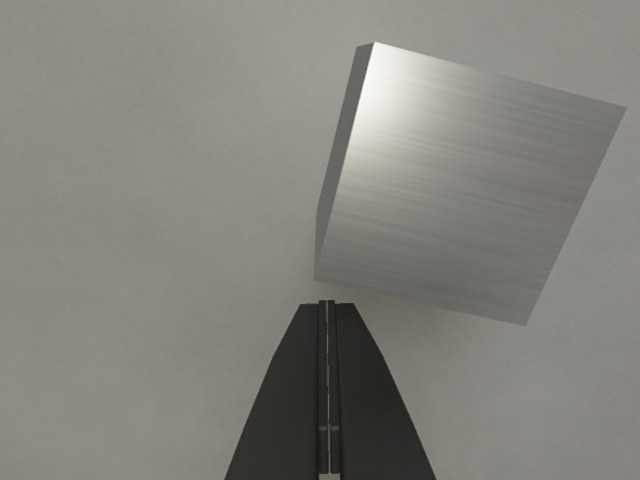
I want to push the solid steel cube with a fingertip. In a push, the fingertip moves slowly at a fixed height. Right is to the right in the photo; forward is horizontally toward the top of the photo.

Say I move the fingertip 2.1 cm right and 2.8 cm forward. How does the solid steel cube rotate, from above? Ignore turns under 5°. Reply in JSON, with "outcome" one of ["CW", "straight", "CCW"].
{"outcome": "CCW"}

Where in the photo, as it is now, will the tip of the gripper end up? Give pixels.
[420, 217]

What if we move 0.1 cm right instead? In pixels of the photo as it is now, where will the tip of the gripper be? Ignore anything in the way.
[332, 321]

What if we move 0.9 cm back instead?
[326, 353]
